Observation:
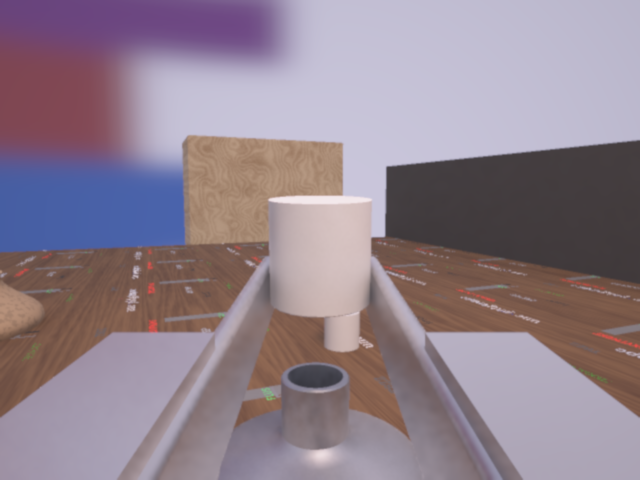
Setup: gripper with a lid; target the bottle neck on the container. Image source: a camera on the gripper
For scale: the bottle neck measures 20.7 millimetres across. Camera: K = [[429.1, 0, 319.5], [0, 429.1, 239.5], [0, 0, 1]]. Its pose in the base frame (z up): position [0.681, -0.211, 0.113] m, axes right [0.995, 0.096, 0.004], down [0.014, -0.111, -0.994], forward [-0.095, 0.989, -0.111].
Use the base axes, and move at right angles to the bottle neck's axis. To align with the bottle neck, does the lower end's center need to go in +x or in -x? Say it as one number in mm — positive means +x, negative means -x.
-2.8
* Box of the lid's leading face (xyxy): [270, 286, 369, 318]

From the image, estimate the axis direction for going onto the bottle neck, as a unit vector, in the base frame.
[0.00, 0.00, -1.00]
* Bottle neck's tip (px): (315, 375)

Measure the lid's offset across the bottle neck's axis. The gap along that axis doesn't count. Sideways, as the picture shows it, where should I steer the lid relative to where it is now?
Further left

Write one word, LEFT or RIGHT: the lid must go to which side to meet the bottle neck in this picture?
LEFT
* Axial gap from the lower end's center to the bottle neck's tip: 27.2 mm

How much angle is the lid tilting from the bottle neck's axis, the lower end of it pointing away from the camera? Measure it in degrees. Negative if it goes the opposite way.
4

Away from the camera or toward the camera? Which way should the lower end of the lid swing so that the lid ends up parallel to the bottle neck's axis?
Toward

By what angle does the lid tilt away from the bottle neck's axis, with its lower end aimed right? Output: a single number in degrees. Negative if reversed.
0
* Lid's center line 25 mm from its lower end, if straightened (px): (320, 204)

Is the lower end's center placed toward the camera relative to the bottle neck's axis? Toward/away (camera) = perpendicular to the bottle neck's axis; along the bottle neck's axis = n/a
Yes
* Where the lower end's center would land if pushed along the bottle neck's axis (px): (319, 399)
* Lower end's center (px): (320, 300)

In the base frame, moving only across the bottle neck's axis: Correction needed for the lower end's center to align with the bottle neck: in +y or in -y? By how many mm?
+y, 15.1 mm

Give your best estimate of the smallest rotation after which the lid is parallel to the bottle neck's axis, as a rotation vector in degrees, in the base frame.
[-4, 0, 0]

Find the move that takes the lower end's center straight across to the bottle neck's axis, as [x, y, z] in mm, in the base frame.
[-2.8, 15.1, 0.0]
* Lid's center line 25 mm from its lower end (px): (320, 204)
